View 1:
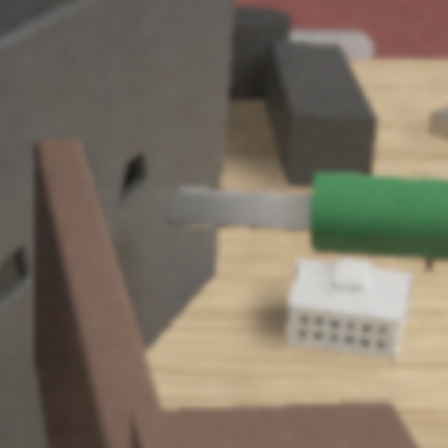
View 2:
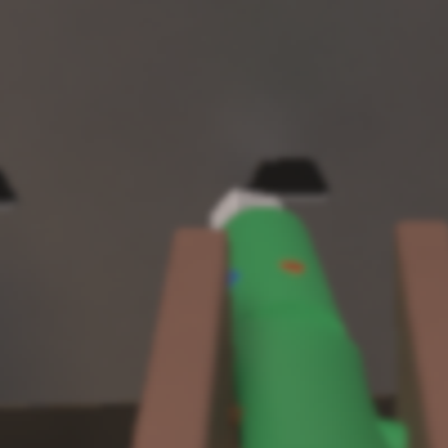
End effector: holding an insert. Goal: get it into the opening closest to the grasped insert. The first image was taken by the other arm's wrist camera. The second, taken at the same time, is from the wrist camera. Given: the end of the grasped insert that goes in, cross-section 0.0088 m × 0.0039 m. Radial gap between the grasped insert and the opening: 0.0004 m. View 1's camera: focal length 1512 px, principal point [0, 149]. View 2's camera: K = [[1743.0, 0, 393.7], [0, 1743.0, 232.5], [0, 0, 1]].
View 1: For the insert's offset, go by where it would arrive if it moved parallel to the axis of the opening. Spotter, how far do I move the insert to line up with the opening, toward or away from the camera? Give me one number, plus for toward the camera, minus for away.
-3.3 mm
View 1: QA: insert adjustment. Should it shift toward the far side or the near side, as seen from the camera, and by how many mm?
Far side, 3.3 mm
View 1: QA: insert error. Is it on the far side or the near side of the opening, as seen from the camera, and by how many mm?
Near side, 3.3 mm
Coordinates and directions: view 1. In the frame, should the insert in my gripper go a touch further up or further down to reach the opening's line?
up
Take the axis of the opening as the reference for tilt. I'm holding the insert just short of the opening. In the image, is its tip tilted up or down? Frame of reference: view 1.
Down
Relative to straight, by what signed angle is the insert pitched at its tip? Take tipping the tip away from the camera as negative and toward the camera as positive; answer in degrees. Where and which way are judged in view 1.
+3.2°
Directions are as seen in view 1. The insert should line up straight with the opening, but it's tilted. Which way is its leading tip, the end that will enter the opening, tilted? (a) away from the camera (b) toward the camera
b
